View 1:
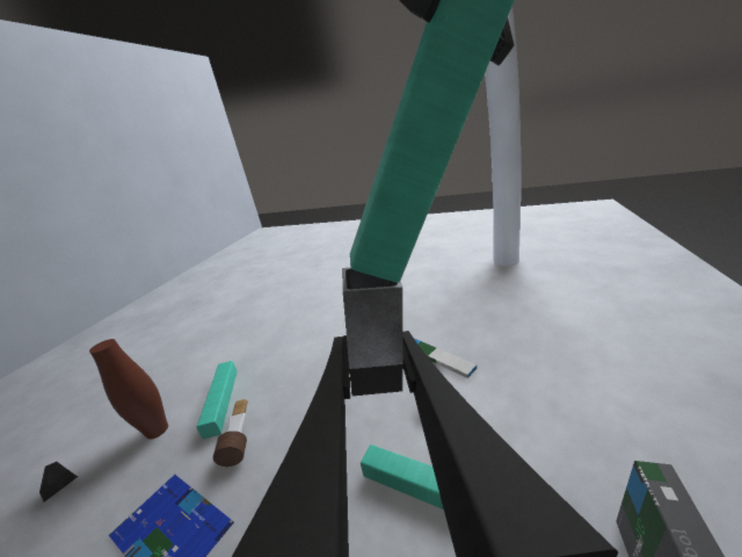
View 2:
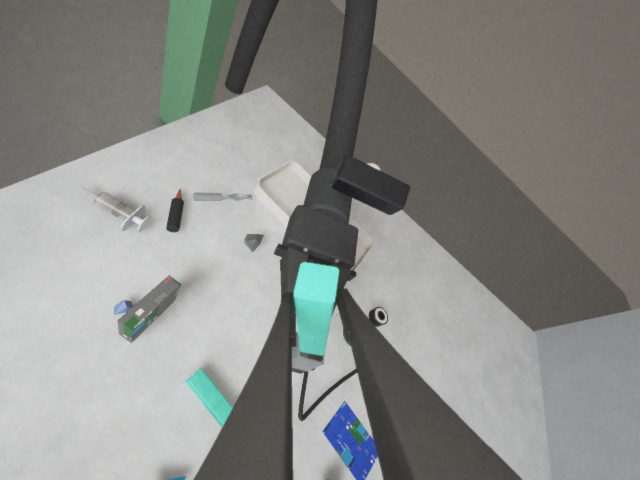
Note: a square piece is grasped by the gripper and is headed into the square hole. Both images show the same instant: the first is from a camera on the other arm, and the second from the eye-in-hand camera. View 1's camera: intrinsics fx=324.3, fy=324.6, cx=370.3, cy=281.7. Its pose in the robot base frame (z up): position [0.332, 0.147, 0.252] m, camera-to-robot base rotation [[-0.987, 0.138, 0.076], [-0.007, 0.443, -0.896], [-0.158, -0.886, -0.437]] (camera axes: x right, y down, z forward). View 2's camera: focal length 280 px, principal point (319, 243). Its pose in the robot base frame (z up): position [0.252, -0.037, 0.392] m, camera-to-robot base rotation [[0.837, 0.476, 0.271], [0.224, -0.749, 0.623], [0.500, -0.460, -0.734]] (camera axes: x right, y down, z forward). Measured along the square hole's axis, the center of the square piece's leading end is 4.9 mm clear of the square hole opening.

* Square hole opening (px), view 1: (370, 276)
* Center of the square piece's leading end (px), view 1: (373, 267)
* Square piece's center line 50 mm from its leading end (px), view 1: (425, 125)
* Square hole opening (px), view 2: (312, 345)
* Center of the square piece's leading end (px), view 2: (314, 340)
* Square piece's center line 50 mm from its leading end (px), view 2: (315, 317)
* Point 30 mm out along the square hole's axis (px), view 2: (329, 336)
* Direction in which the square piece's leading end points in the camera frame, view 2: [-0.03, 0.57, 0.82]
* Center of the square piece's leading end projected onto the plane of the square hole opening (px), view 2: (311, 342)
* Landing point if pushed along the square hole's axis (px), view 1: (374, 279)
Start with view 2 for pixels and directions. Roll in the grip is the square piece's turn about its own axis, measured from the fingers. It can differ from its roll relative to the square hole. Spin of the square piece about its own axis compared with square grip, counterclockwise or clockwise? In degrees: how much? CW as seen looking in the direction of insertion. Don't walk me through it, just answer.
Clockwise, 14.7 degrees
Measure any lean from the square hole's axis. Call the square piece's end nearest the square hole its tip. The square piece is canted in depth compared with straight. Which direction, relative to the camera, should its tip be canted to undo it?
Toward the camera
